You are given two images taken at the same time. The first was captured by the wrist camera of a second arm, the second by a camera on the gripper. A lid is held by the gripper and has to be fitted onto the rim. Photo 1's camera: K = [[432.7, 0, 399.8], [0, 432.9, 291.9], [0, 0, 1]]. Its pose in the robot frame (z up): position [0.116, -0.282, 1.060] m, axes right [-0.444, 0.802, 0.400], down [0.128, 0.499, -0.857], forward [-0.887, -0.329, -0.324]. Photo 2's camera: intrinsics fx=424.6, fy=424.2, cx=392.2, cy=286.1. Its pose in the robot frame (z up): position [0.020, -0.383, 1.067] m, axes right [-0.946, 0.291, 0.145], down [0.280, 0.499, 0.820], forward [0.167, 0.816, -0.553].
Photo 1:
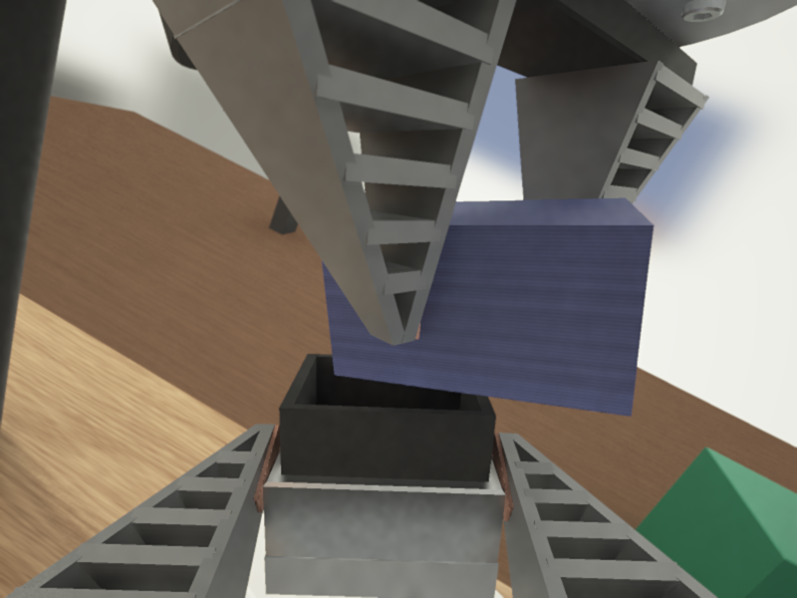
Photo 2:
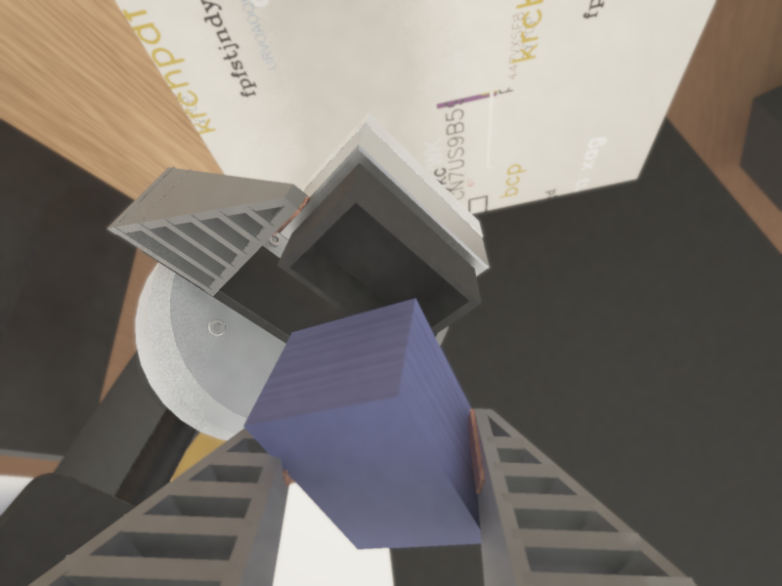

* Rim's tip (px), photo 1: [389, 380]
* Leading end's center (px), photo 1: [483, 352]
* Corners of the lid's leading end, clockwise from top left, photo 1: [334, 376], [398, 314], [612, 331], [631, 417]
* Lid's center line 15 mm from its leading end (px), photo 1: [483, 270]
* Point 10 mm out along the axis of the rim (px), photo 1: [391, 336]
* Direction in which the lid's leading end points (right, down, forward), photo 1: [0.06, 0.95, 0.30]
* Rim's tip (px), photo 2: [381, 284]
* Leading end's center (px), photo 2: [393, 385]
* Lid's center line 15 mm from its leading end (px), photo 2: [382, 441]
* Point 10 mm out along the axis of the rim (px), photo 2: [378, 313]
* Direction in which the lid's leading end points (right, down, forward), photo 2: [0.15, -0.57, 0.81]
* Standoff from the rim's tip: 12.1 mm
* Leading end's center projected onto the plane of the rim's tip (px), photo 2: [395, 348]
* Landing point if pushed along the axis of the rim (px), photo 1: [477, 413]
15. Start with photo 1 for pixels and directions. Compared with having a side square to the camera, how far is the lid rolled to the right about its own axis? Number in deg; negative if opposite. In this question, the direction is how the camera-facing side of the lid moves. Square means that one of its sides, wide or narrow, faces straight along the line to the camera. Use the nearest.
-10
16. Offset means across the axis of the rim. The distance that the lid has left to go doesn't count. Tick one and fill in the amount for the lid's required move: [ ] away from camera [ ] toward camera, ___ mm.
Away from camera, 10.4 mm
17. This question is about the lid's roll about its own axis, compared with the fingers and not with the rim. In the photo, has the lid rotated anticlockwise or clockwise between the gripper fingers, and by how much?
It has rotated 27° anticlockwise between the fingers.
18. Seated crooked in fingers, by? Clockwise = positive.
-27°
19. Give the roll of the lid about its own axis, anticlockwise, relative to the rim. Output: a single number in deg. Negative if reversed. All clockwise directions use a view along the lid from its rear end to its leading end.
-21
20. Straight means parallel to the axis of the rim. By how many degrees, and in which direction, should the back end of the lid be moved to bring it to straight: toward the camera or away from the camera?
3°, away from the camera
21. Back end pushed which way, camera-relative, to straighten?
Away from the camera.
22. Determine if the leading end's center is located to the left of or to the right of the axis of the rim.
Right
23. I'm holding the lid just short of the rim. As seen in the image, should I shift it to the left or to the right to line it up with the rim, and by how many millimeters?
To the left, 17.6 mm
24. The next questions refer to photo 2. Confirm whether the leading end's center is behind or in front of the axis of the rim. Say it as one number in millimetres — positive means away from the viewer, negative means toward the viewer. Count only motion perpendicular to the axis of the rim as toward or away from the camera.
19.9
